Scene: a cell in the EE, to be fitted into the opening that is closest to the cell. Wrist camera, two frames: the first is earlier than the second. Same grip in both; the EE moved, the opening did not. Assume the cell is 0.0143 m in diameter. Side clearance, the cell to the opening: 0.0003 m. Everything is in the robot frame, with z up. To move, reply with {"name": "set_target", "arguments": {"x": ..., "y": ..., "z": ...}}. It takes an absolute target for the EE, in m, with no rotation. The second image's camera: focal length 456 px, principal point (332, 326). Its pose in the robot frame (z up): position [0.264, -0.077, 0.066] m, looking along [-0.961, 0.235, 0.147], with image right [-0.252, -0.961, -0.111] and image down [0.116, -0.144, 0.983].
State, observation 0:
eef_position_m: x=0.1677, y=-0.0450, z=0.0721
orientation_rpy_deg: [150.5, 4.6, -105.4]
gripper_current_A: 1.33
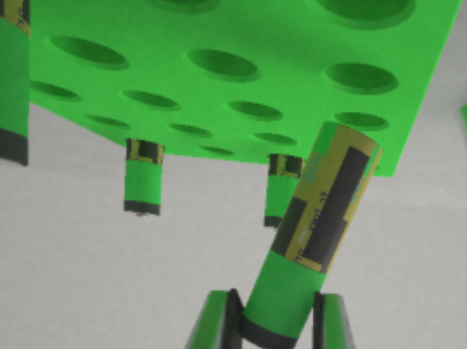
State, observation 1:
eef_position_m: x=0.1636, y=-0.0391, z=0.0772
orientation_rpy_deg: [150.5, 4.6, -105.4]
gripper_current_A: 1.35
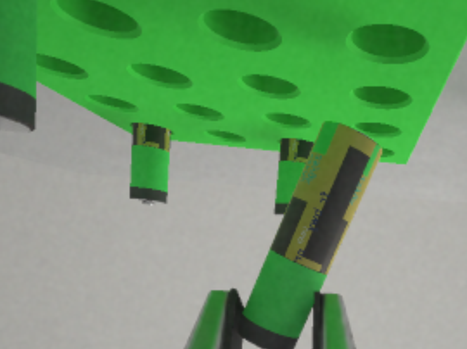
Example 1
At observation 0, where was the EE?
x=0.1677, y=-0.0450, z=0.0721
